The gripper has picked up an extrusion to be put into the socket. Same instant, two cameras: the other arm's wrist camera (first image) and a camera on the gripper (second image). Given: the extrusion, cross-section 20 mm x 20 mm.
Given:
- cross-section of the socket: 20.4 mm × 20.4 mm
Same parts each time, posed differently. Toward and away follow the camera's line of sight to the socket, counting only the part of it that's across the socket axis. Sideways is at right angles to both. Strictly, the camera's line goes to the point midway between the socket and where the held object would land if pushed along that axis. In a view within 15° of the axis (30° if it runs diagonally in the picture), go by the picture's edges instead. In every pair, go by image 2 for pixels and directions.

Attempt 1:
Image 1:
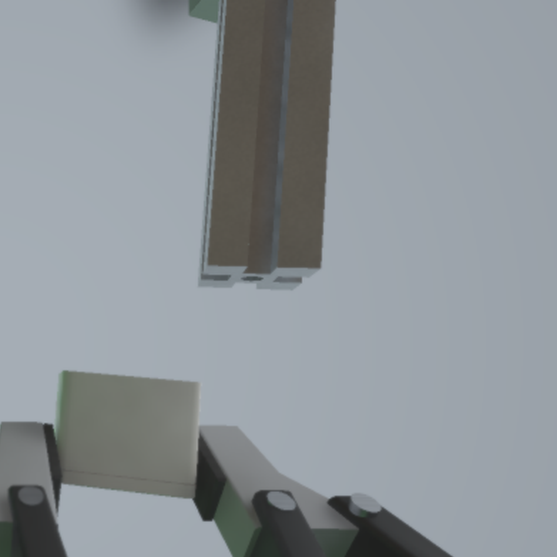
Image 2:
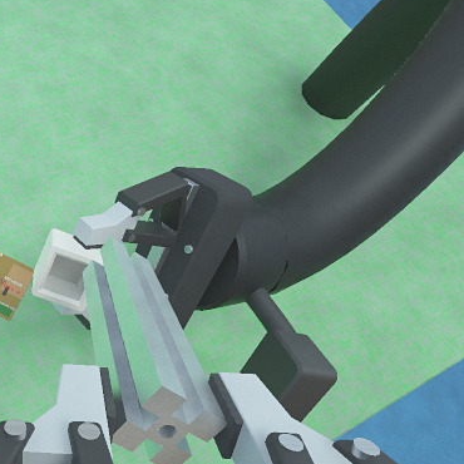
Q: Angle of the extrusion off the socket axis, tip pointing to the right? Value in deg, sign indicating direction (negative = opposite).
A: -0.6
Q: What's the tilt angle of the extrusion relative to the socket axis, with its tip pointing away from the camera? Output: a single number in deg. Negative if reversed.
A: +0.8
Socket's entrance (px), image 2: [68, 280]
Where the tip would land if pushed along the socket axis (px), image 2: [108, 245]
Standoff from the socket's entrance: 2.36 cm

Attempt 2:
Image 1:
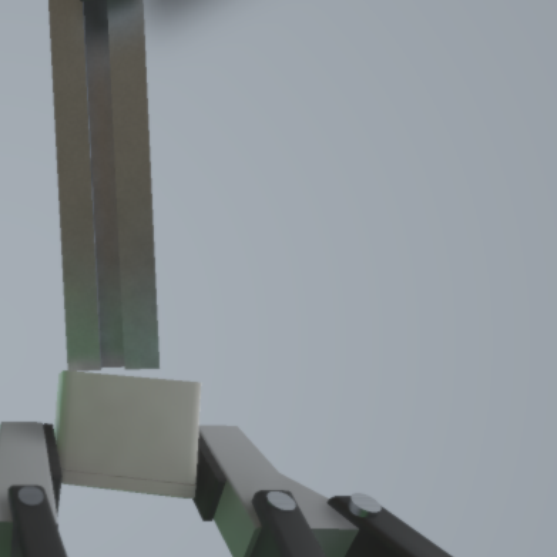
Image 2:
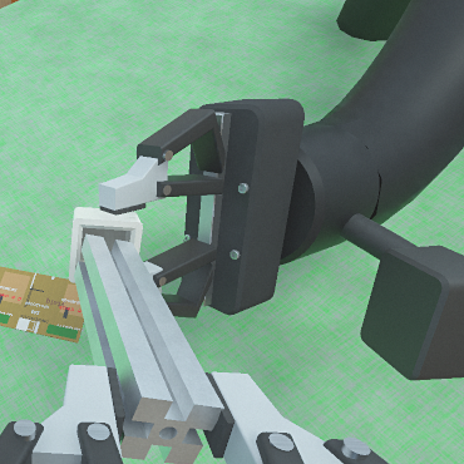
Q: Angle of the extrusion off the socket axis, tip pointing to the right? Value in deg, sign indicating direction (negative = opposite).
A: -6.2
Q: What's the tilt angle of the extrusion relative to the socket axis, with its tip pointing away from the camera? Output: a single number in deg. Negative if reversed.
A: -9.5
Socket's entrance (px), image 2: [104, 253]
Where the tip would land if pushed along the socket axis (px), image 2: [102, 257]
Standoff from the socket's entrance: 0.29 cm

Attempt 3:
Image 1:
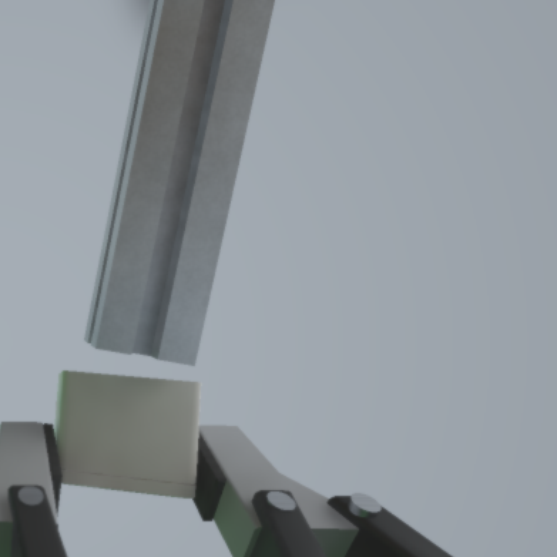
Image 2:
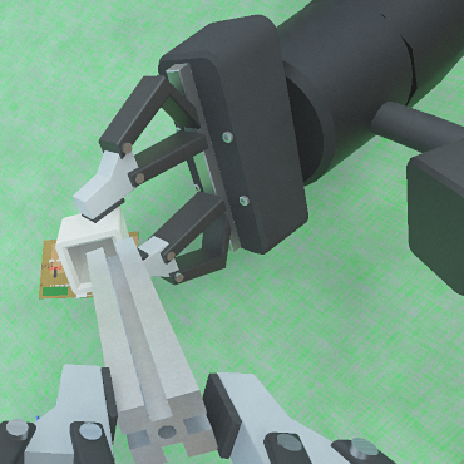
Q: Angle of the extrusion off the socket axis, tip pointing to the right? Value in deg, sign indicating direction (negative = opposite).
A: -7.8
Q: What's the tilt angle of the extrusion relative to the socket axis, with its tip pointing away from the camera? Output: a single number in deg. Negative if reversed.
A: +8.7
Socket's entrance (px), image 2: [95, 264]
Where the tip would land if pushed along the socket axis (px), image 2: [116, 257]
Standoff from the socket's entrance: 0.56 cm

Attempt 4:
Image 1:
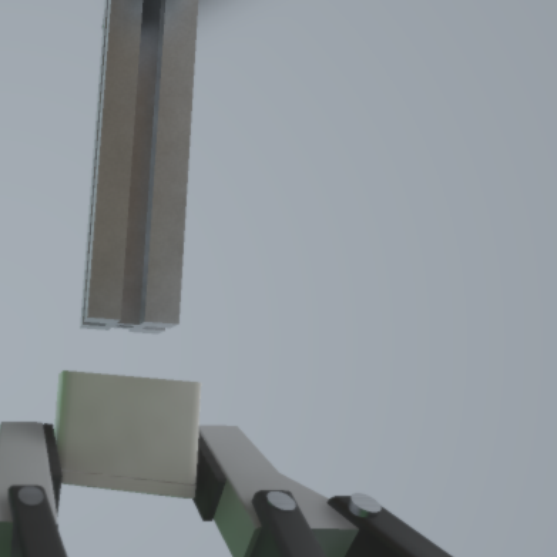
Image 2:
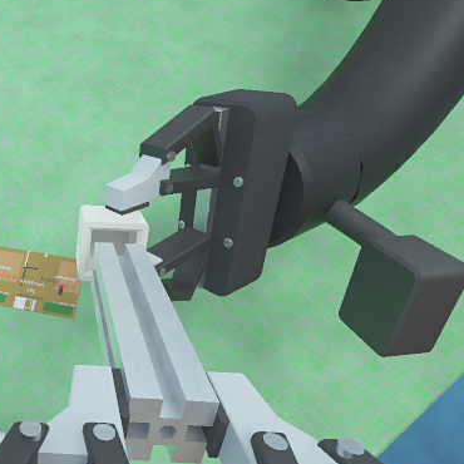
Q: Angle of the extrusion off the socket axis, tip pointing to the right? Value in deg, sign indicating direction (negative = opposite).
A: 0.0
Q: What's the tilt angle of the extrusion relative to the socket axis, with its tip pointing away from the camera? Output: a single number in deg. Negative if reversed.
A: 0.0
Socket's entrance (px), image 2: [112, 253]
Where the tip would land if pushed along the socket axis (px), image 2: [112, 253]
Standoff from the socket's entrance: 1.26 cm
